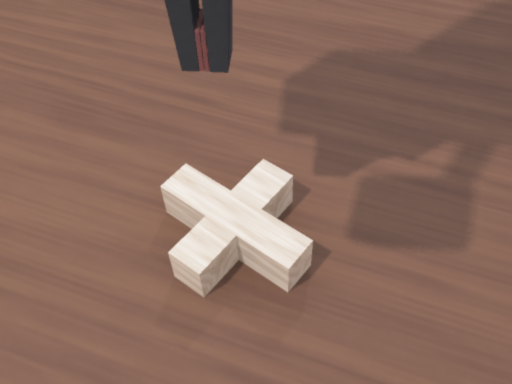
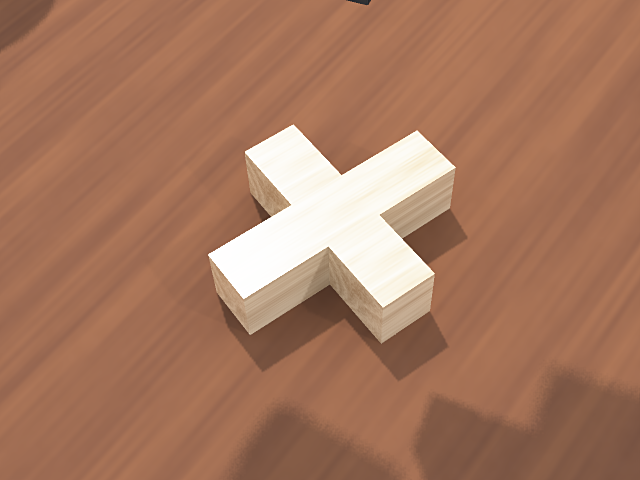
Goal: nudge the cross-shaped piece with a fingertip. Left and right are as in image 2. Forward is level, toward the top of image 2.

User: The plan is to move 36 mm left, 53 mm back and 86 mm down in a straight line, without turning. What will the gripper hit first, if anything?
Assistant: Nothing
